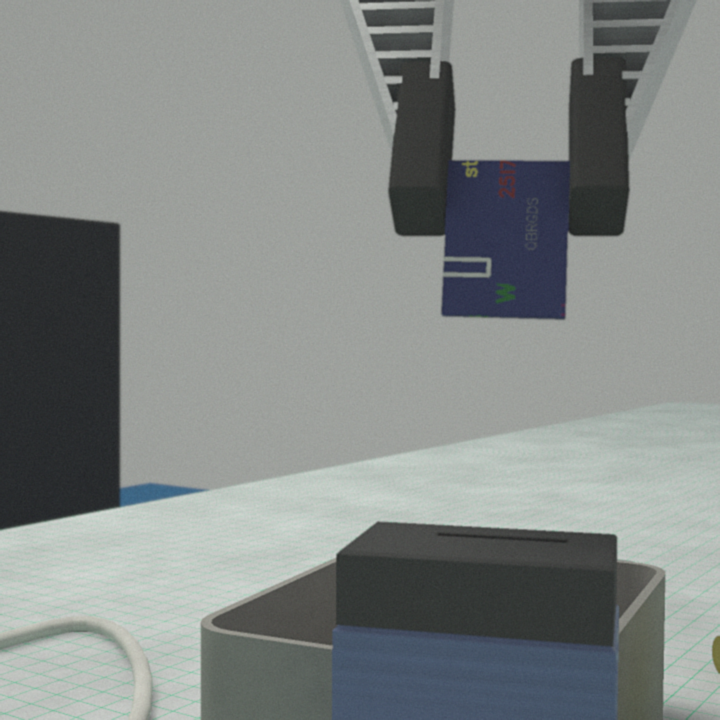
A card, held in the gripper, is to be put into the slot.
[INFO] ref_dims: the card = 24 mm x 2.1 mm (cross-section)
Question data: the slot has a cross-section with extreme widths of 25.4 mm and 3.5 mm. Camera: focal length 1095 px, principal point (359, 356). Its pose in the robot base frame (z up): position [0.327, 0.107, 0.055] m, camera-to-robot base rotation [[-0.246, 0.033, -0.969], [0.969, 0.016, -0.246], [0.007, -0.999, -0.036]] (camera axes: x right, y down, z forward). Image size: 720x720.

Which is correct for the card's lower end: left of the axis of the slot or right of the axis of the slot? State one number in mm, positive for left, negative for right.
+0.2
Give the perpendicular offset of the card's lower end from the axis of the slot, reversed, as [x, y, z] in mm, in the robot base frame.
[0.1, 0.2, 0.0]
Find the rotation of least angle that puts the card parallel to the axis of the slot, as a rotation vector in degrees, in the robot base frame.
[0, 14, 0]
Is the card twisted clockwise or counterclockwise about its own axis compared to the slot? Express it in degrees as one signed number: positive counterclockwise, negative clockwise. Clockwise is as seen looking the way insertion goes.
+5
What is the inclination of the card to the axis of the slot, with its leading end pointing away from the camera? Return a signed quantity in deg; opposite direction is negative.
-14
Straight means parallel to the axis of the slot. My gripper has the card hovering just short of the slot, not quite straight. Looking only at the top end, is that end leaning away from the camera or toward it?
Away from the camera.
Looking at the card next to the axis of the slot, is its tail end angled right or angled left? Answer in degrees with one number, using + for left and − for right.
-2
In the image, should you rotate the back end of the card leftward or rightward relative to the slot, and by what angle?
Leftward, 2°
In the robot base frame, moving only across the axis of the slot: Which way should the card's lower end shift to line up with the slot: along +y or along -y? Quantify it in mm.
+y, 0.2 mm
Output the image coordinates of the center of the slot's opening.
(501, 537)
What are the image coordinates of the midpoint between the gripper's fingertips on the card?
(507, 213)
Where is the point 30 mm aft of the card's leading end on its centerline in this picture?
(508, 171)
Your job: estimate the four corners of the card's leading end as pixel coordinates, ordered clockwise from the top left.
(440, 314), (565, 317), (565, 320), (441, 316)
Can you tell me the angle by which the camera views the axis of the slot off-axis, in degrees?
79°
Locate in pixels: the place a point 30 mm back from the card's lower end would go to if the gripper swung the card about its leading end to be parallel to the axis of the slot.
(504, 162)
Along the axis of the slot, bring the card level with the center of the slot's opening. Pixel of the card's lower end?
(500, 537)
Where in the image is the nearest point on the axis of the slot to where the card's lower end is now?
(504, 317)
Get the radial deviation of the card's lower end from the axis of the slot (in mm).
0.2 mm
